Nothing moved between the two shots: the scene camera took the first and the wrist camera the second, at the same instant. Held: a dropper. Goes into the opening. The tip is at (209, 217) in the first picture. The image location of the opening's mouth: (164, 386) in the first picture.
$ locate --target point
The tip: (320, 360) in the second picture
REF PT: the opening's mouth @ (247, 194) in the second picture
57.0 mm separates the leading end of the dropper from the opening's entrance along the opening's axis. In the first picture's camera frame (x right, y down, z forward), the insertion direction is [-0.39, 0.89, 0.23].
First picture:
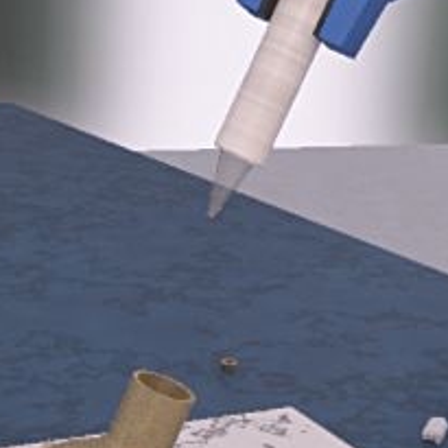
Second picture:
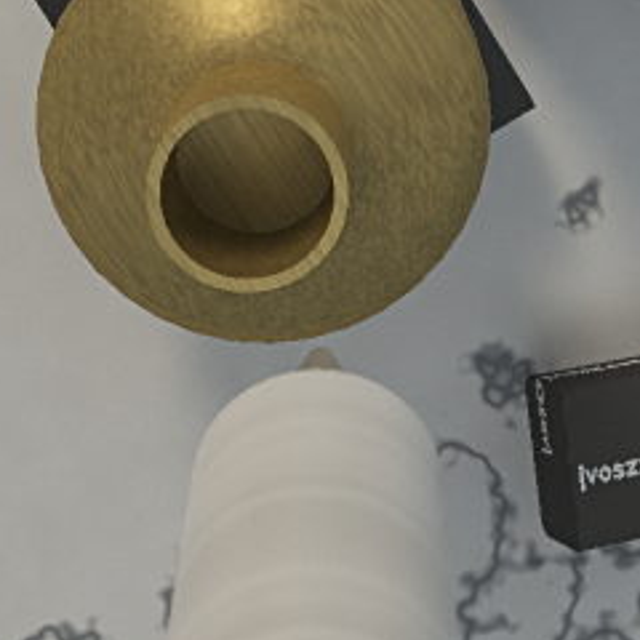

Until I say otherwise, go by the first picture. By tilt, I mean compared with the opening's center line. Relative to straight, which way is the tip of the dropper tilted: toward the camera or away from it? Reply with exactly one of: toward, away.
toward
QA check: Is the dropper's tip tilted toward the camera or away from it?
The tip is tilted 6° toward the camera.
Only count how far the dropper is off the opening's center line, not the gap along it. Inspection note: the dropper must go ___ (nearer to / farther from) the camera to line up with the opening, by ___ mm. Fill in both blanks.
Nearer to, 3.7 mm
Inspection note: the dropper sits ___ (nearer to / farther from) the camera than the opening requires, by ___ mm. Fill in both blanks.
Farther from, 3.7 mm
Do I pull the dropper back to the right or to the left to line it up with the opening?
right
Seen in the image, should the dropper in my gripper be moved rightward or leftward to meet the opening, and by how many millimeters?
Rightward, 8.2 mm
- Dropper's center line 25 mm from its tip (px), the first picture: (243, 145)
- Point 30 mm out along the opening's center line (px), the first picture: (199, 304)
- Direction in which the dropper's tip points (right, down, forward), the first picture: [-0.42, 0.90, 0.14]
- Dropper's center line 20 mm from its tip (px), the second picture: (317, 473)
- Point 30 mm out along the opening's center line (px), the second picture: (229, 265)
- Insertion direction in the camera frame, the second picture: [-0.03, -0.14, 0.99]
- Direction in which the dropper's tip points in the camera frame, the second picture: [-0.04, -0.24, 0.97]
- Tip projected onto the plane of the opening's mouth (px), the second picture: (330, 200)
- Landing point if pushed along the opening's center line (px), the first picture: (142, 373)
